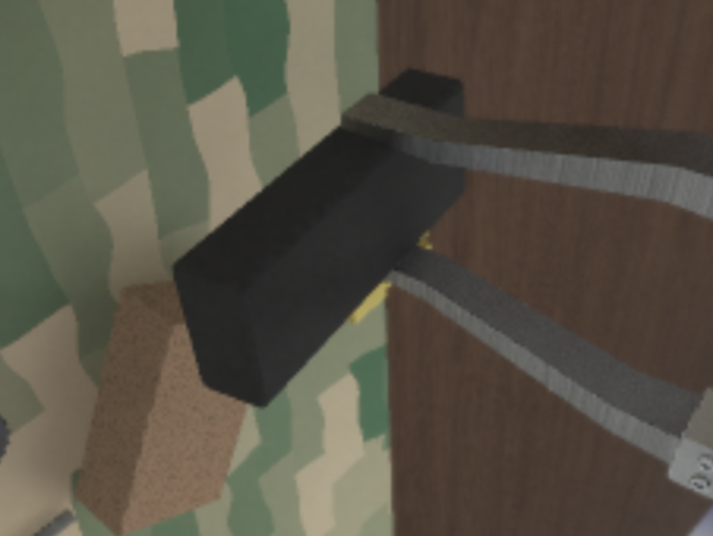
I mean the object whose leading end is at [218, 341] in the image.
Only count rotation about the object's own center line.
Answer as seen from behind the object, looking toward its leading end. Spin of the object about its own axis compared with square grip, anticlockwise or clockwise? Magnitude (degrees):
5.5 degrees clockwise
